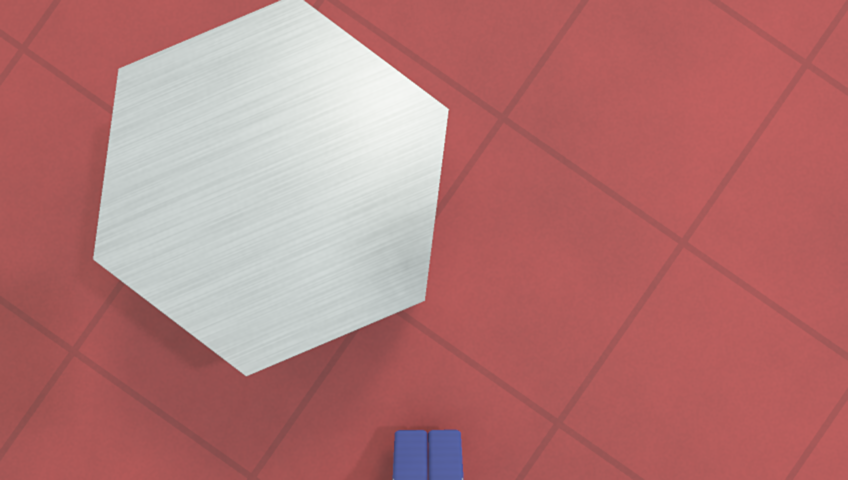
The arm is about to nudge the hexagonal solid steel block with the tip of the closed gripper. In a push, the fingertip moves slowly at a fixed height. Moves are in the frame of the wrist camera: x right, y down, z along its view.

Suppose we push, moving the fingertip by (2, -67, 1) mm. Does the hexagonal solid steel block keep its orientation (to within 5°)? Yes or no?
No

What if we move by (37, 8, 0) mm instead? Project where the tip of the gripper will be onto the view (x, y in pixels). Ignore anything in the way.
(594, 476)
